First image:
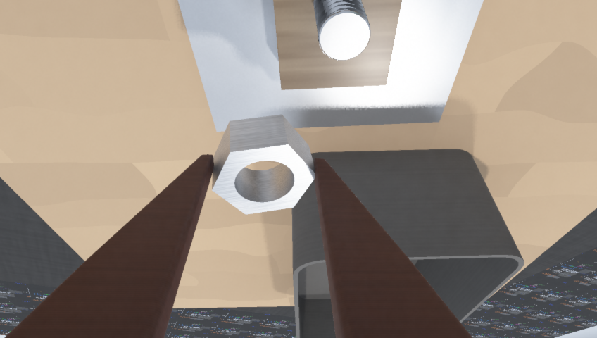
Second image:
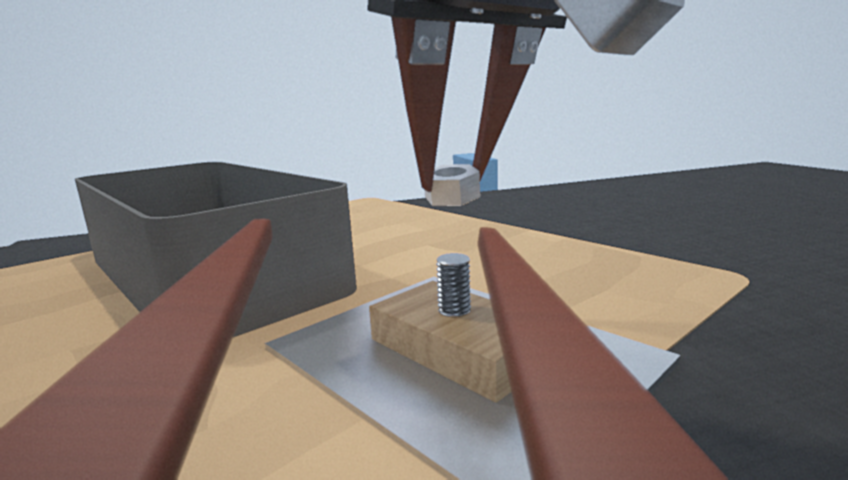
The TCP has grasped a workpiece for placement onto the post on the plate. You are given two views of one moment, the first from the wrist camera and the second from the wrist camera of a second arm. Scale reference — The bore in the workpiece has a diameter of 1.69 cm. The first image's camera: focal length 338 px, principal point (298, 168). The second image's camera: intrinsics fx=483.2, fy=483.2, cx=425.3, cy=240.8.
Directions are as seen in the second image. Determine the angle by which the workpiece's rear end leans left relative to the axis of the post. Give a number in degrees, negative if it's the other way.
2
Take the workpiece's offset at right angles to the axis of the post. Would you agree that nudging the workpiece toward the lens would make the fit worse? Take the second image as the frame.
No
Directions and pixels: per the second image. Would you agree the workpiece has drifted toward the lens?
No
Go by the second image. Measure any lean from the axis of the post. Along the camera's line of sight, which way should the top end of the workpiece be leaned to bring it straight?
Away from the camera
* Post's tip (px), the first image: (344, 37)
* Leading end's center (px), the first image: (261, 150)
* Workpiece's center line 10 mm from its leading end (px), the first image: (263, 173)
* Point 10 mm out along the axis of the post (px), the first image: (348, 55)
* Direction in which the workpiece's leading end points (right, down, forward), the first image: [-0.15, -0.69, 0.70]
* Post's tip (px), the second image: (453, 257)
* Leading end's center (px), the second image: (452, 197)
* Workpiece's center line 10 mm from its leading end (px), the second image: (450, 178)
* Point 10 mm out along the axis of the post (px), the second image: (452, 237)
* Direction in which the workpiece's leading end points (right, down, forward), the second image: [0.09, 0.90, 0.42]
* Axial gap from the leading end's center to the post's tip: 21 mm
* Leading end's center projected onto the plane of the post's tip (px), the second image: (453, 236)
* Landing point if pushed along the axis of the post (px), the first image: (264, 107)
